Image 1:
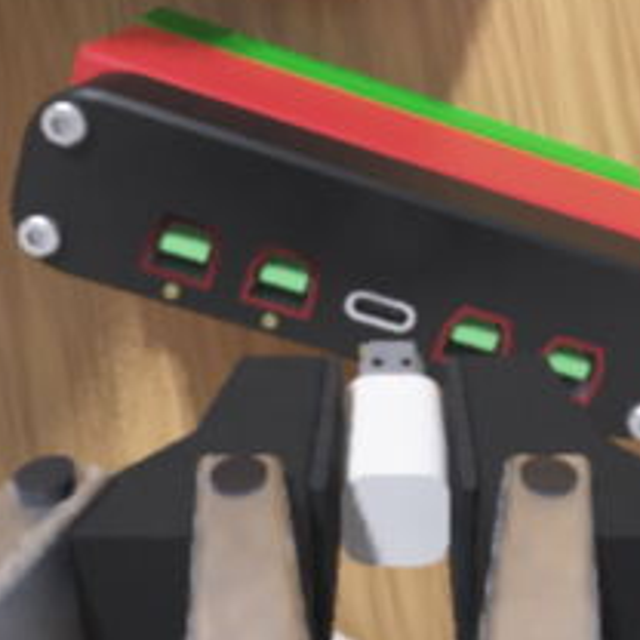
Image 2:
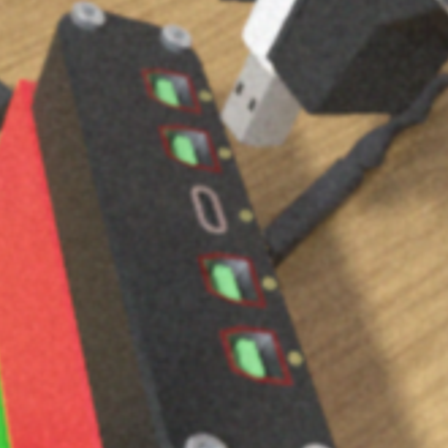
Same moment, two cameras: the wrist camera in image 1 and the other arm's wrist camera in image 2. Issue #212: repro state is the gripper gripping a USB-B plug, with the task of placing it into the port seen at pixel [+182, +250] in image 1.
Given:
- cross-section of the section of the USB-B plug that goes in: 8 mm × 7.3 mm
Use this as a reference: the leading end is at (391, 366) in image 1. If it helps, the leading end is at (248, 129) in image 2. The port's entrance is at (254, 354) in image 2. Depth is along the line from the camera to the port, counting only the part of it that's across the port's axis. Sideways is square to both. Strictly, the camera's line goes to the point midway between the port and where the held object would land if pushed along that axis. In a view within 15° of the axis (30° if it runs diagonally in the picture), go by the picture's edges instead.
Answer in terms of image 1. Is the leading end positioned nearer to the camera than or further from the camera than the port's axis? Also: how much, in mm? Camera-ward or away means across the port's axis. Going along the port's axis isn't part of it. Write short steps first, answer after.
Image 1: leading end at (391, 366), port at (182, 250)
Image 2: leading end at (248, 129), port at (254, 354)
Let g be the gap along the axis, d the offset away from image 1's camera, and s the offset to the right in image 1
s ≈ 31.3 mm
In image 1 it looks -1.0 mm out along the axis: 0.44 g + 0.86 d - 0.27 s = -1.0
In image 2 it looks 26.2 mm out along the axis: 0.78 g + 0.4 d + 0.47 s = 26.2
Solving: g = 13.9 mm, d = 1.5 mm
Final answer: Further, 1.5 mm
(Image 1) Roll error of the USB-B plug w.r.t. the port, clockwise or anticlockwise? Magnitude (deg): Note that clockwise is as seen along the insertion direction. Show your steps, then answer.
Across its leading end, its midline runs from (360, 367) to (422, 366)
Matched to the port, that would run from (361, 358) to (420, 375)
So it's rolled about 19° anticlockwise
Final answer: Anticlockwise, 19°
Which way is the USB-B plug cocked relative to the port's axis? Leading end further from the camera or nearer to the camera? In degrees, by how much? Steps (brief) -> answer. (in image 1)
Leading end at (391, 366)
30 mm back along its center line: (395, 519)
If it were straight, that would be at (390, 527)
The difference has a component of 9.1 px nearer to the camera
At about 8.9 px/mm, that's 9.1 / 8.9 = 1.0 mm
Its tail end leans asin(1.0 / 30) = 2° that way, so its leading end points further from the camera
Final answer: Further, 2°
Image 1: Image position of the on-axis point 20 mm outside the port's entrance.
(141, 313)
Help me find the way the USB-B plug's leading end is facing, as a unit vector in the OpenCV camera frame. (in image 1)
[-0.02, -0.29, 0.96]
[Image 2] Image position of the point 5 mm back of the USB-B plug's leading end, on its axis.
(263, 100)
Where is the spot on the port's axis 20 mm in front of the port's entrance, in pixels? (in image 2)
(325, 249)
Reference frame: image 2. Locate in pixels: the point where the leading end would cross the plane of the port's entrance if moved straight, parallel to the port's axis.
(209, 201)
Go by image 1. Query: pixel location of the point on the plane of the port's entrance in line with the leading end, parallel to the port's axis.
(391, 318)
